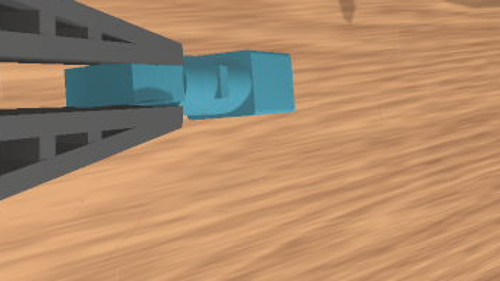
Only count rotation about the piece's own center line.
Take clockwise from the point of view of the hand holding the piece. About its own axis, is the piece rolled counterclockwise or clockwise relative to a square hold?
Counterclockwise
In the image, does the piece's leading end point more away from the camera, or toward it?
Away
